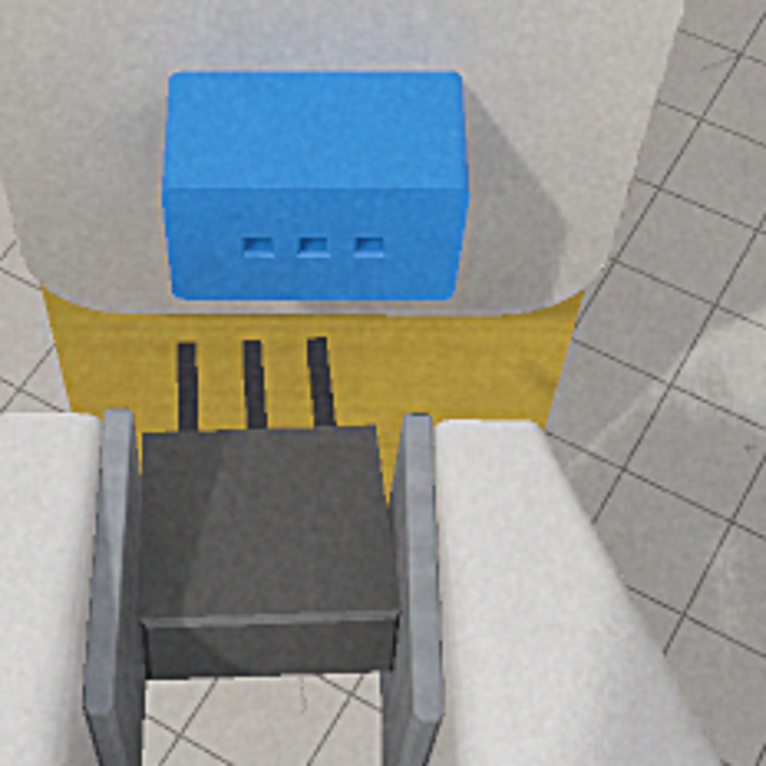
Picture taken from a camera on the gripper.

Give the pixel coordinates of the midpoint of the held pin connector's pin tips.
[251, 346]
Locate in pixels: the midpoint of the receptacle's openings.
[313, 247]
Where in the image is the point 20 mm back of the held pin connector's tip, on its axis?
[270, 643]
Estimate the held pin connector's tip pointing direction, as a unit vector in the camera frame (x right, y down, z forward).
[-0.04, -0.73, 0.69]
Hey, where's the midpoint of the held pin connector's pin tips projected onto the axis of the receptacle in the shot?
[313, 424]
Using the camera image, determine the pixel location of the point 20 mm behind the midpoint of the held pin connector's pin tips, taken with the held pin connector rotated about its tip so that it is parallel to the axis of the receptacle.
[243, 696]
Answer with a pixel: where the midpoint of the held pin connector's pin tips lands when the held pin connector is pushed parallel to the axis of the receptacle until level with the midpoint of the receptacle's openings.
[256, 160]
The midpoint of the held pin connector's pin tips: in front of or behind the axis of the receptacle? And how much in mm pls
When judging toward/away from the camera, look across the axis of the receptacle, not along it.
in front, 8.1 mm
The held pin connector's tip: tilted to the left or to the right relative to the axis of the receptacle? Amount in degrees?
left, 4°
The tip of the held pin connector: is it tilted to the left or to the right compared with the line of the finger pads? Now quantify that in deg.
left, 4°
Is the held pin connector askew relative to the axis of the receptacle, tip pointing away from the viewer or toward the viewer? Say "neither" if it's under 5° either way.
away
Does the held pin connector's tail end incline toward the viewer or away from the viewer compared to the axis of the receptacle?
toward
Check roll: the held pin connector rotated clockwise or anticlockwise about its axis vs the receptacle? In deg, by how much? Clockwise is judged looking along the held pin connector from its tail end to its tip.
clockwise, 1°
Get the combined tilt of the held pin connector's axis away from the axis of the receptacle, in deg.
15°
